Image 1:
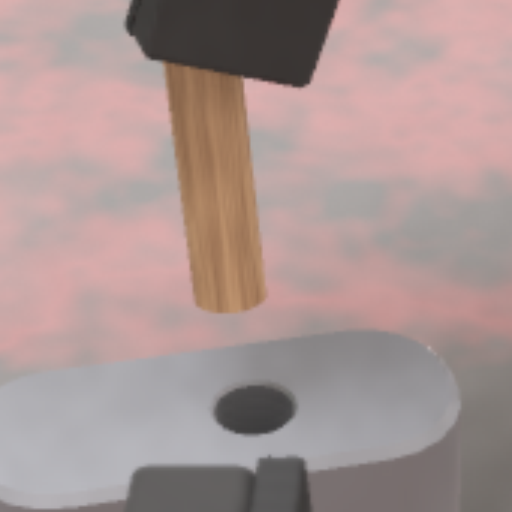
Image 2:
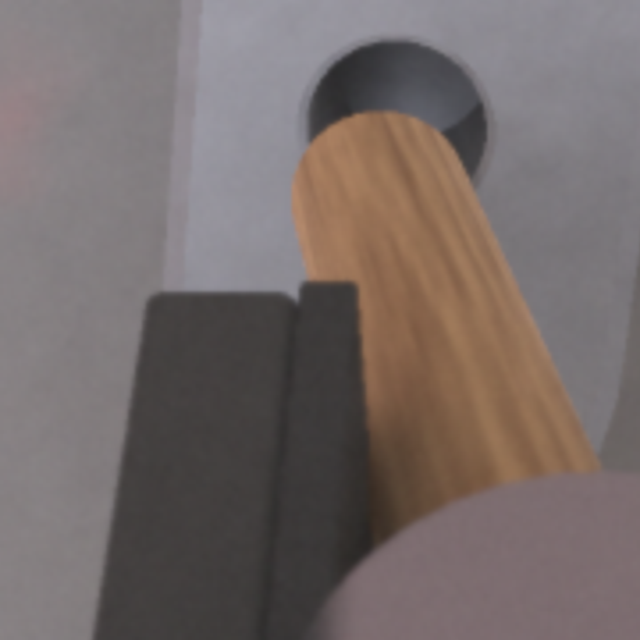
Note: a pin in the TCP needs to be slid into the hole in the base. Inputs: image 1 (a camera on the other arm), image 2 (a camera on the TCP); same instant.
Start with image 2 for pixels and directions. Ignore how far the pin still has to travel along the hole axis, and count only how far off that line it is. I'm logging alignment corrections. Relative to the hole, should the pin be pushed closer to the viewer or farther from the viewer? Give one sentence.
It should be pushed farther from the viewer.
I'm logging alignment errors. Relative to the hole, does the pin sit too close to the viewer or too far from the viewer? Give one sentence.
It sits too close to the viewer.
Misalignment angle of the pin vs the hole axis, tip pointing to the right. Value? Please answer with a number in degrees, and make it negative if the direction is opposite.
-10
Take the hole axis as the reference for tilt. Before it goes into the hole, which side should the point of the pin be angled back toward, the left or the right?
It should be angled back toward the right.
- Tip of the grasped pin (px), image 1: (230, 296)
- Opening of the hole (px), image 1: (253, 407)
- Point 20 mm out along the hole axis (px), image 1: (243, 277)
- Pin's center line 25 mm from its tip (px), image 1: (206, 99)
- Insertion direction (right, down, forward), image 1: [-0.04, 0.70, 0.71]
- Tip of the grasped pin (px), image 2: (379, 197)
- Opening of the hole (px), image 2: (396, 131)
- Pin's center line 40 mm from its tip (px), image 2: (502, 547)
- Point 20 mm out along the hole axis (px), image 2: (373, 248)
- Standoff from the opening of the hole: 17.5 mm
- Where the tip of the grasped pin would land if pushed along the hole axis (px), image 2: (398, 100)
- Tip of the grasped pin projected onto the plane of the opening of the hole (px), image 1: (240, 409)
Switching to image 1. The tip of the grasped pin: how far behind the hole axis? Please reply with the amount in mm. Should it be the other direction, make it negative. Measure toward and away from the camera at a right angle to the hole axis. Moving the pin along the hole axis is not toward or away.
-0.3
